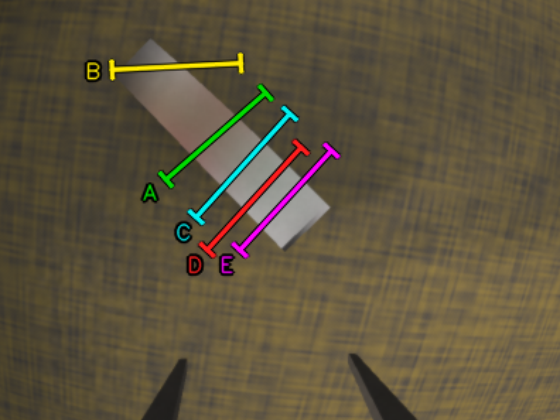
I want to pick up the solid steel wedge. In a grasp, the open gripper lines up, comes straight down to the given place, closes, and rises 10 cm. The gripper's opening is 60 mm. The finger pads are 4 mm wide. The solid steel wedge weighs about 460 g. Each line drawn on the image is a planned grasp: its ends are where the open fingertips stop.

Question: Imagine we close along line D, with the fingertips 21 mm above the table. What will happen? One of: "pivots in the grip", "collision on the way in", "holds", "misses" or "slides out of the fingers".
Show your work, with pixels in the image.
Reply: Open fingertips: (207, 249) and (301, 147)
Way in: clear.
The fingers overlap it by 14 mm from their tips.
Width at the pads: 25 mm
Once gripped, the pads press on it about 5° from head-on.
Weight: about 460 g
Center of mass: (237, 157), 17 mm horizontally from the middle of where it's gripped
The pads can hold that.
Answer: holds
